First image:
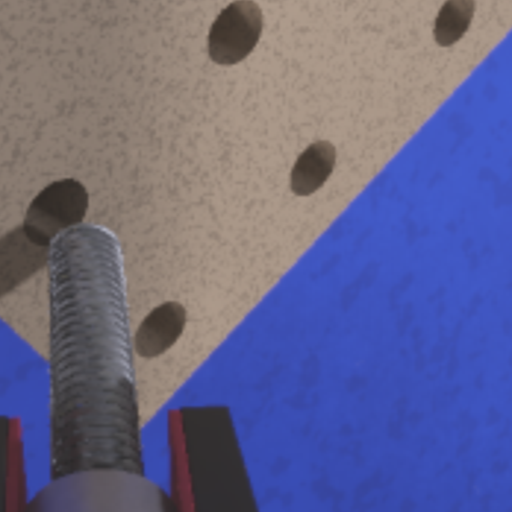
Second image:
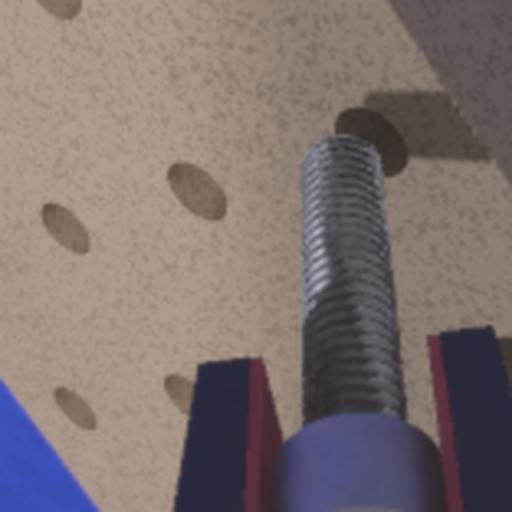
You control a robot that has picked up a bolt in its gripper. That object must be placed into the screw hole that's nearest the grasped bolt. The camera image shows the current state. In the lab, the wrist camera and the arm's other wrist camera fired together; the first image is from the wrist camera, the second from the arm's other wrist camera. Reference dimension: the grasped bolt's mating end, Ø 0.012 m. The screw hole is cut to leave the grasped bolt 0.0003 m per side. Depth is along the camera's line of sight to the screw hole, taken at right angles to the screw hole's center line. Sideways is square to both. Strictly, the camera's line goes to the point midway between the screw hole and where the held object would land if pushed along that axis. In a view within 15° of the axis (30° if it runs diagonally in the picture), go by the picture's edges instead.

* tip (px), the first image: (85, 249)
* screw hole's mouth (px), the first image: (56, 212)
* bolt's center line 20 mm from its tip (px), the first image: (90, 340)
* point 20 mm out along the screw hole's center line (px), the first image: (127, 280)
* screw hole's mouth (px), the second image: (370, 142)
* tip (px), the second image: (341, 165)
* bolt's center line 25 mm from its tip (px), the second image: (348, 297)
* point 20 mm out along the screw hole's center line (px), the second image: (301, 231)
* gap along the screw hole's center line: 8.3 mm
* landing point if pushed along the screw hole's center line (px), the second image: (368, 131)
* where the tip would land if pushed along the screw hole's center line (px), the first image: (57, 223)

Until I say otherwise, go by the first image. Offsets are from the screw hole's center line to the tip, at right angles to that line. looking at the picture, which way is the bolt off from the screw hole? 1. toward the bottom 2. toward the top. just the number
1

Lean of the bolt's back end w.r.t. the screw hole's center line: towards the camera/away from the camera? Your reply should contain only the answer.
towards

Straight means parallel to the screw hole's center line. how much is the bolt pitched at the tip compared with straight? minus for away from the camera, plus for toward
-19°

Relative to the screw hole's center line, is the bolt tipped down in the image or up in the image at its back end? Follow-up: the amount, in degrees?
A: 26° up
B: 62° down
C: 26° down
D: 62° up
C

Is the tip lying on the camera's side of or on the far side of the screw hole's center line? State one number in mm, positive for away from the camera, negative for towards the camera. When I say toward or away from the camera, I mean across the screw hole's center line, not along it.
1.8

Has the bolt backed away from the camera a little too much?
Yes

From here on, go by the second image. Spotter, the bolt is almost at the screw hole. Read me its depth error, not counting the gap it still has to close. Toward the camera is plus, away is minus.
+1.8 mm

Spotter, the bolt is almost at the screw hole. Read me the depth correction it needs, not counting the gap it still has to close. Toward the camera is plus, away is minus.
-1.8 mm
